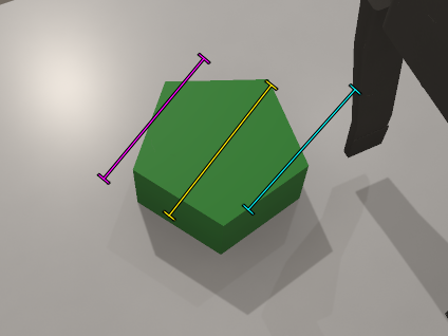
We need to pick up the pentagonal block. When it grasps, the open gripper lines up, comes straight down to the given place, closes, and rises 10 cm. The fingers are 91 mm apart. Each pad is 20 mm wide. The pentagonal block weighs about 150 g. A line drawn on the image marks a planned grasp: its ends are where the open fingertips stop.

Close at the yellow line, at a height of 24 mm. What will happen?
It's held firmly, and lifts cleanly.
